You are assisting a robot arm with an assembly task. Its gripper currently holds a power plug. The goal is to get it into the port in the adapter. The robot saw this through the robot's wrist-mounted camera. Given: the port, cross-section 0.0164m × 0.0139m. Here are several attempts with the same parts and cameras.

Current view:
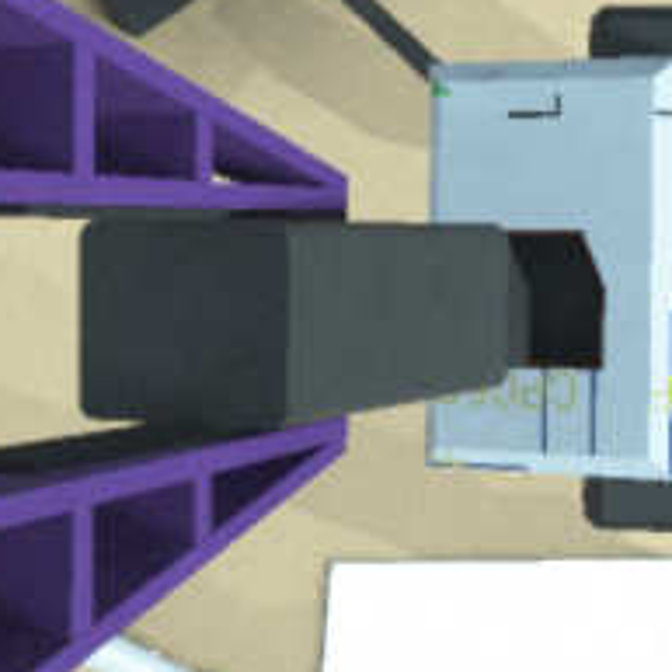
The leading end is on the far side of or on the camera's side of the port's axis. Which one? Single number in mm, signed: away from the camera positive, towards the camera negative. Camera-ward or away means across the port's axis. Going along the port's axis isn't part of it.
3.4

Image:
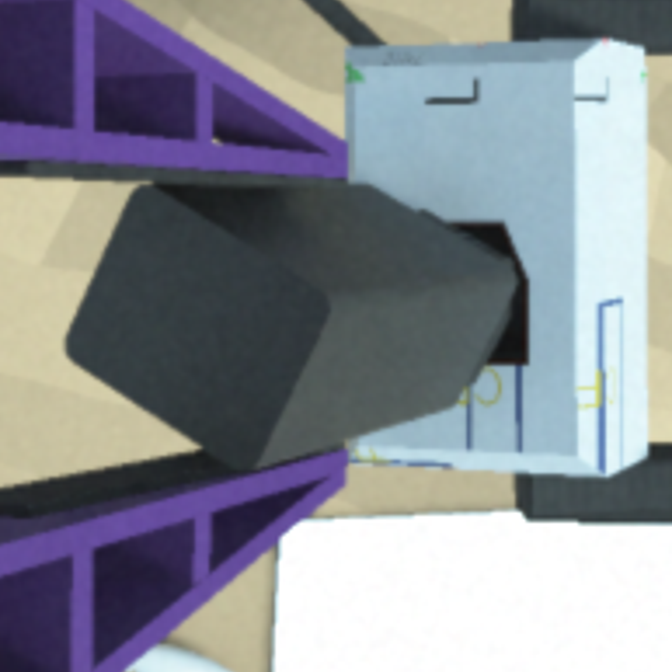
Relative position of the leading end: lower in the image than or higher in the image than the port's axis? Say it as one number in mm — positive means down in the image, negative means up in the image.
-0.3
